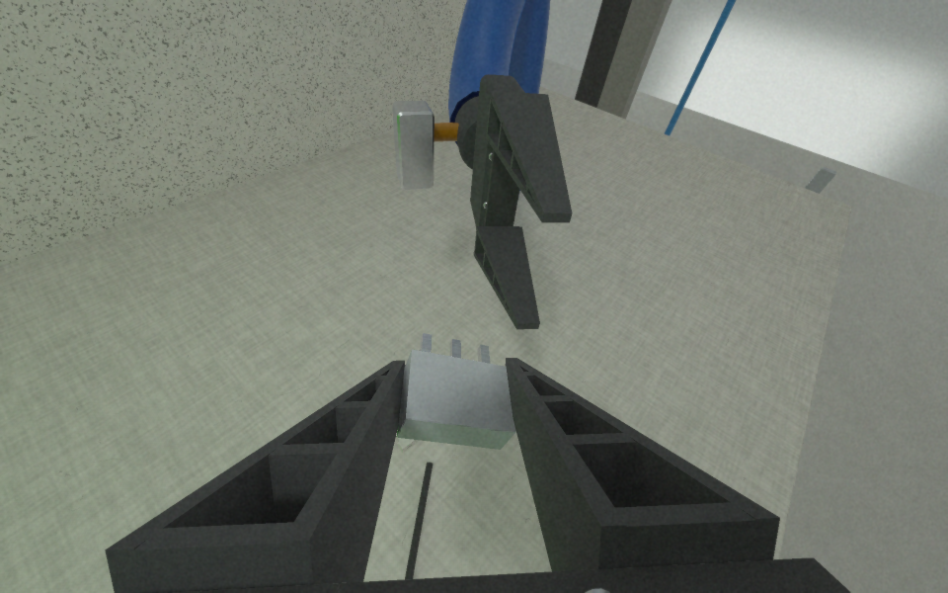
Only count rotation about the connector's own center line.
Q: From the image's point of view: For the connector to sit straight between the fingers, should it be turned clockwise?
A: no
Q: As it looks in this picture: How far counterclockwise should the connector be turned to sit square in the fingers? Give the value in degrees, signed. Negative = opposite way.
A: 18.8
